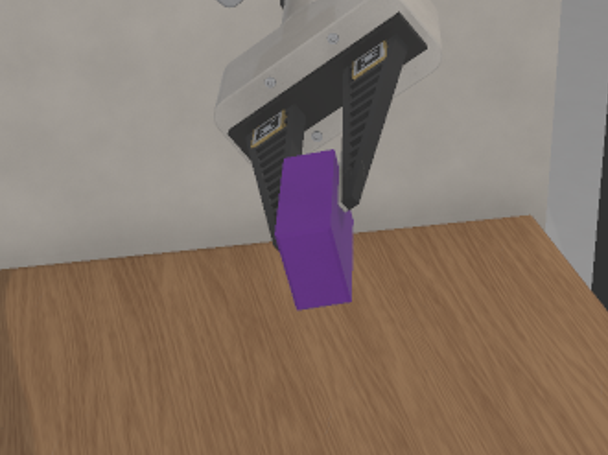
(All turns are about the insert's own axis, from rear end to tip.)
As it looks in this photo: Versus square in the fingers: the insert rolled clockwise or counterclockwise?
Clockwise
